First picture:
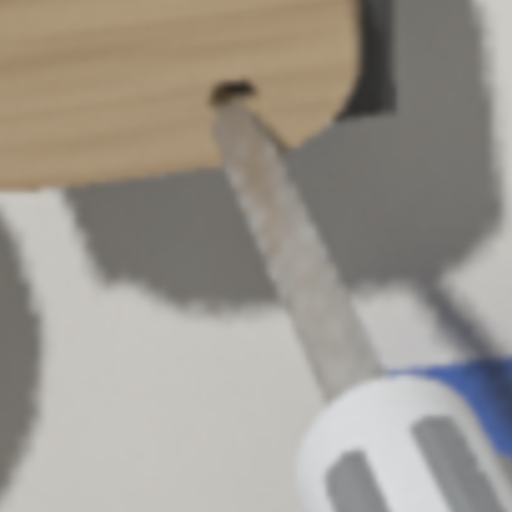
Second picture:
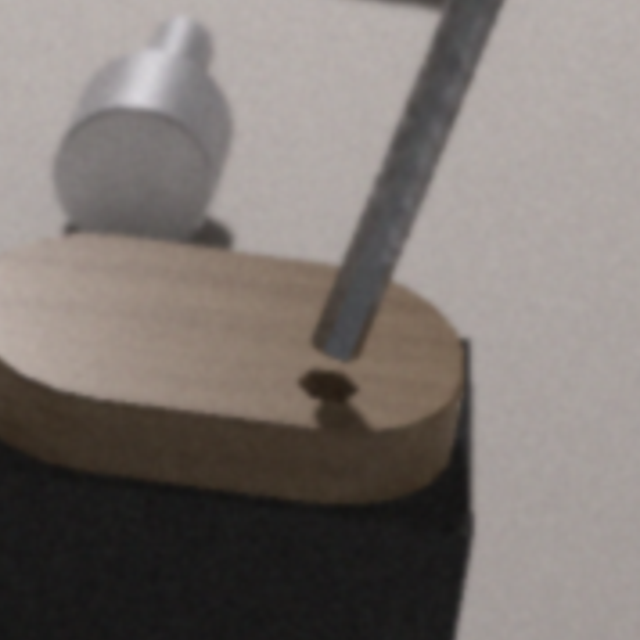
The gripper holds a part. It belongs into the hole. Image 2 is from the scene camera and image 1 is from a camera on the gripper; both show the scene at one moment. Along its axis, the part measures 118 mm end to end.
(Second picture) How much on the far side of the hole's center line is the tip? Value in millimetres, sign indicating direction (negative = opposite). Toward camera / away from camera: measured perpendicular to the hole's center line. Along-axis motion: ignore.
0.1

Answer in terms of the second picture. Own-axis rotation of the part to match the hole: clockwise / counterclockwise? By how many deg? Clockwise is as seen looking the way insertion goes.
Hard to tell from this view: somewhere between 15 deg clockwise and 15 deg counterclockwise. A closer look or another angle would help.

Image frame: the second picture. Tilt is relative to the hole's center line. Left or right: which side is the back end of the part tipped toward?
Right

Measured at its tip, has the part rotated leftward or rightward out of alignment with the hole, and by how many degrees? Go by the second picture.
Leftward, 12°

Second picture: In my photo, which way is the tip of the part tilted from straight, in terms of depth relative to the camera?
Toward the camera

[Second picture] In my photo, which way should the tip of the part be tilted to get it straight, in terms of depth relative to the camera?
Away from the camera
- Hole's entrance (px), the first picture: (235, 102)
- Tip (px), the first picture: (234, 123)
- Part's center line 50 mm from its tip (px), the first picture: (339, 350)
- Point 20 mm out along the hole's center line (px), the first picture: (228, 238)
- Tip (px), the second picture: (333, 352)
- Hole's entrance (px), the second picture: (328, 385)
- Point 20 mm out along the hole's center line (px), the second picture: (359, 195)
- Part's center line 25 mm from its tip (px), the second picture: (436, 98)
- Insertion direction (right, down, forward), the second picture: [-0.06, 0.87, 0.50]
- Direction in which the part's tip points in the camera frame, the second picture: [-0.32, 0.91, 0.27]
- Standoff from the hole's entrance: 3.4 mm
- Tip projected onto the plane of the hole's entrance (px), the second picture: (328, 384)
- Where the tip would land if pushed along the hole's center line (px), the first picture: (235, 101)
